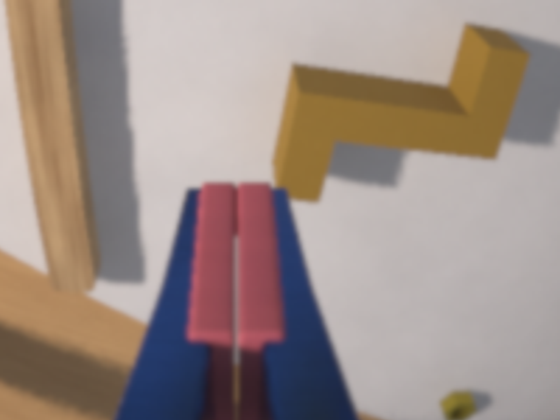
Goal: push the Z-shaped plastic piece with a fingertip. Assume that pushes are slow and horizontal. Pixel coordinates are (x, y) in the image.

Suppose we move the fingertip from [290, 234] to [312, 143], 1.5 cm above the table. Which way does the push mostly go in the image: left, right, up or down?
up

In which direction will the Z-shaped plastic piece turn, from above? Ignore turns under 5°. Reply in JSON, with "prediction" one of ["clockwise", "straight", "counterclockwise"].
{"prediction": "clockwise"}
